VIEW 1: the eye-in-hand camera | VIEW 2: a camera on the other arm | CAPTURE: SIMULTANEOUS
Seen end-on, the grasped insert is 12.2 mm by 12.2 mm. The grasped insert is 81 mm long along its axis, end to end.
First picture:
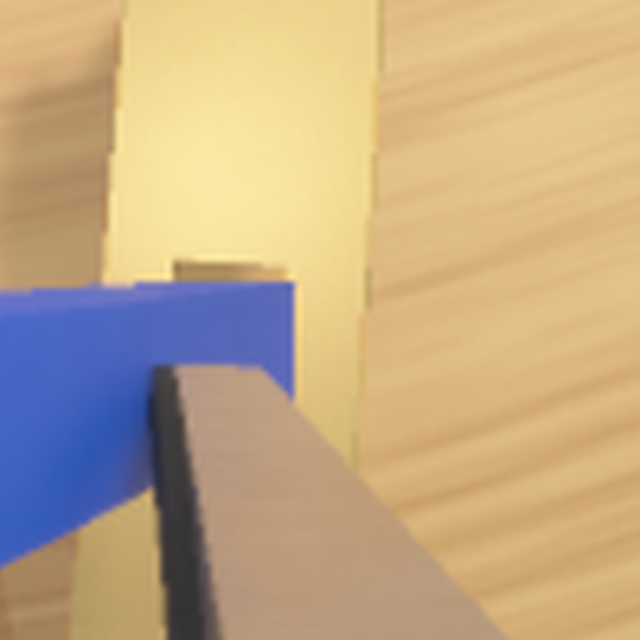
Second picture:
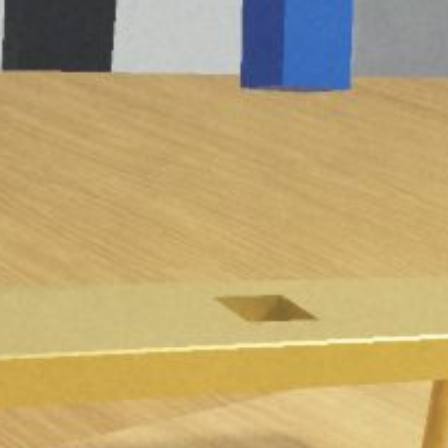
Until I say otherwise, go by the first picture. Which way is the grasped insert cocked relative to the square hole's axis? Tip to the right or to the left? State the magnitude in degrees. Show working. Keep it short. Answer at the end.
Tip at (230,344)
50 mm back along its center line: (45,393)
If it were straight, that would be at (239,424)
The difference has a component of 194.9 px to the left
At about 16.63 px/mm, that's 194.9 / 16.63 = 11.7 mm
Its rear end leans asin(11.7 / 50) = 14° that way, so its tip points to the right
Final answer: Right, 14°
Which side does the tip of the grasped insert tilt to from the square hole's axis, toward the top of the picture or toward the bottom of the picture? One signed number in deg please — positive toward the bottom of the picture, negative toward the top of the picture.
2
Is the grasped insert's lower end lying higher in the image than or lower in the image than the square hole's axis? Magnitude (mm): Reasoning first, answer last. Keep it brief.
Tip at (230,344), square hole at (224,316)
Gap along the axis ≈ 35.4 mm
Pushed straight in, it lands at (227,315)
Its miss has a component of 0.7 px toward the top of the picture
Scale that way ≈ 8.21 px/mm
Offset = 0.7 / 8.21 = 0.1 mm
Final answer: Higher, 0.1 mm
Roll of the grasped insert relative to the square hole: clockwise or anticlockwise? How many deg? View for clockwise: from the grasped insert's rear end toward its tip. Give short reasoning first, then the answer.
Across its tip, its midline runs from (228,407) to (232,281)
Matched to the square hole, that would run from (225,407) to (235,281)
So it's rolled about 3° anticlockwise
Final answer: Anticlockwise, 3°
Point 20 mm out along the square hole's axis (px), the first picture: (226,331)
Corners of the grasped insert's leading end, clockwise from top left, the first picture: (169,280), (296,280), (293,408), (165,405)
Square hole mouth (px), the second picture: (265,308)
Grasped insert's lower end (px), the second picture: (294,89)
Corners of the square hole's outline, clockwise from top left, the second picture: (212,296), (281,294), (319,319), (248,322)
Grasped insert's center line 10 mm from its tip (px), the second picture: (296,21)
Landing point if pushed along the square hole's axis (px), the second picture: (266,308)
